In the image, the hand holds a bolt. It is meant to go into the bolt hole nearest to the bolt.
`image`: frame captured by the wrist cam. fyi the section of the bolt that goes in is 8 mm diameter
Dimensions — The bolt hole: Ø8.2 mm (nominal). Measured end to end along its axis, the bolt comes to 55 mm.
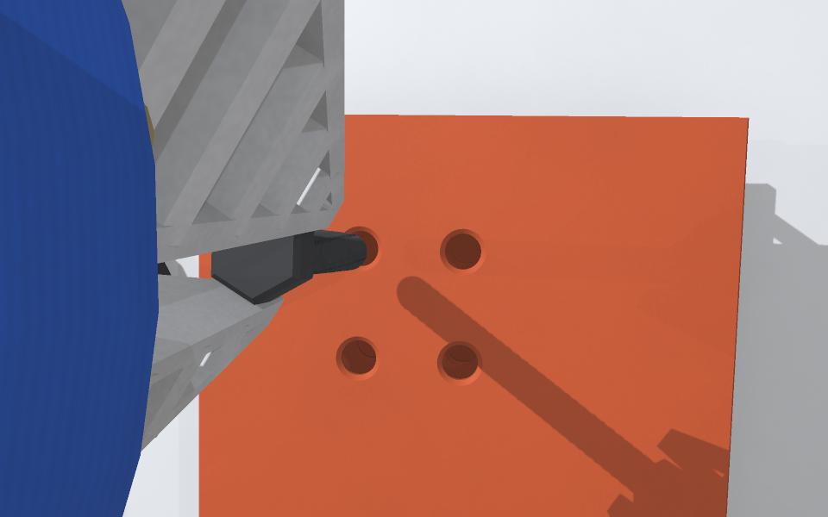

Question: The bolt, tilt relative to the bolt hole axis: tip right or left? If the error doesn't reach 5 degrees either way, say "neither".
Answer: neither

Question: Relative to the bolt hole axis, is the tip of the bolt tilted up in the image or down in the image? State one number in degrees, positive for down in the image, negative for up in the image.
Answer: 4

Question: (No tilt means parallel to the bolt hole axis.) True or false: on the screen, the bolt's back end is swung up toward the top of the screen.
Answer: True

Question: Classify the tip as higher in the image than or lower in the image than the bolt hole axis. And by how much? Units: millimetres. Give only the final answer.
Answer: 0.0 mm

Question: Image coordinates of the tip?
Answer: [349, 251]

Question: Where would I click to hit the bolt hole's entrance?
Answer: [359, 248]

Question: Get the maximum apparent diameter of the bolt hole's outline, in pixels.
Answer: 36 px

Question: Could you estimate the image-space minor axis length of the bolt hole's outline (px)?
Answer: 35 px

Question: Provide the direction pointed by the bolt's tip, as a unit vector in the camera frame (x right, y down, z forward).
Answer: [0.13, 0.00, 0.99]

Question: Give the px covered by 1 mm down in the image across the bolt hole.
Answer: 4.3

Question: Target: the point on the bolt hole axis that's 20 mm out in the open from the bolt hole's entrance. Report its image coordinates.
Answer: [340, 254]

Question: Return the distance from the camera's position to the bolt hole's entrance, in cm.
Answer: 15.5 cm

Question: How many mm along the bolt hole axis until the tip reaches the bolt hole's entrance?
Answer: Hard to tell from nearly end-on: probably 8 to 25 mm. A look from the side would help.

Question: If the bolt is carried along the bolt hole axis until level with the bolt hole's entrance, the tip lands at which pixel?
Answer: [359, 248]

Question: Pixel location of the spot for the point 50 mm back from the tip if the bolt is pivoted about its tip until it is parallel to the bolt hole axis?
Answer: [274, 273]

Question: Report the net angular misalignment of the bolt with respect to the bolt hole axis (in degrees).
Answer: 4 degrees
